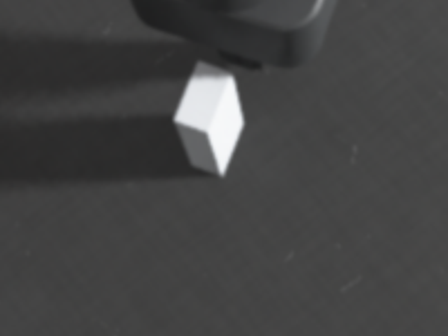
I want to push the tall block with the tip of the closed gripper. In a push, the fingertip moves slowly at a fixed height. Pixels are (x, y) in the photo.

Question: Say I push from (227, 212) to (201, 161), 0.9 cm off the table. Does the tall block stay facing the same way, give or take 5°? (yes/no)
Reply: no
